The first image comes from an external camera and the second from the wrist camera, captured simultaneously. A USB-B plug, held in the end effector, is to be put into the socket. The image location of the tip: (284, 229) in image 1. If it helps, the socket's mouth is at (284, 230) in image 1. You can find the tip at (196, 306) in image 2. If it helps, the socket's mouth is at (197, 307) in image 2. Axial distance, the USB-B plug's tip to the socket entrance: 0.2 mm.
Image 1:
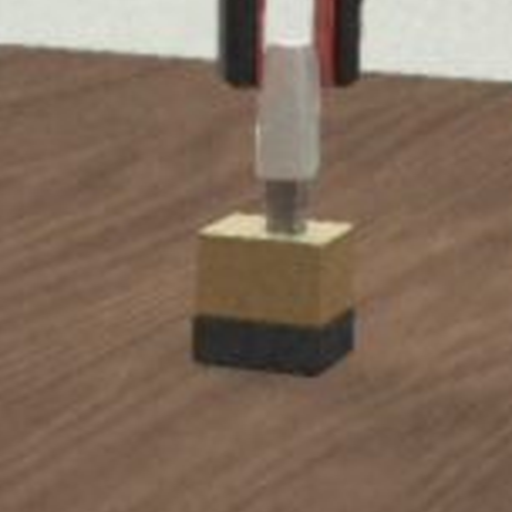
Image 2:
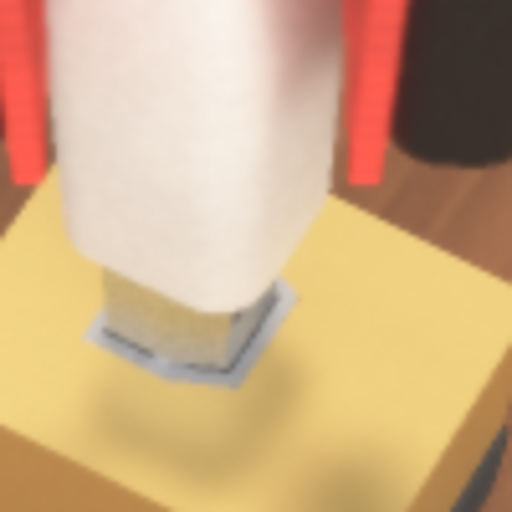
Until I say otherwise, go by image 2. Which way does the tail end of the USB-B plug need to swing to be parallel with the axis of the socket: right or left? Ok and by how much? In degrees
0.0°
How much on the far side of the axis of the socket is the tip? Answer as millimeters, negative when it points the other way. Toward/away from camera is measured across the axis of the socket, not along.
0.0
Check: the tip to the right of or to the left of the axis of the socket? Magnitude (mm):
0.0 mm
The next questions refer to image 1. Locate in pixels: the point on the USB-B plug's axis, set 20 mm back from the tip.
(287, 140)
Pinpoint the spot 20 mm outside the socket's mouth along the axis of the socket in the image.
(287, 140)
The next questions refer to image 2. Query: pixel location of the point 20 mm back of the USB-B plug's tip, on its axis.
(196, 130)
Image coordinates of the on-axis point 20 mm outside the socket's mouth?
(197, 131)
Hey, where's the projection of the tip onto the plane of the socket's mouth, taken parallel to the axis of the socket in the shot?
(196, 307)
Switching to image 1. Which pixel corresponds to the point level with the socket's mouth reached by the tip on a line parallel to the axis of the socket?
(284, 230)
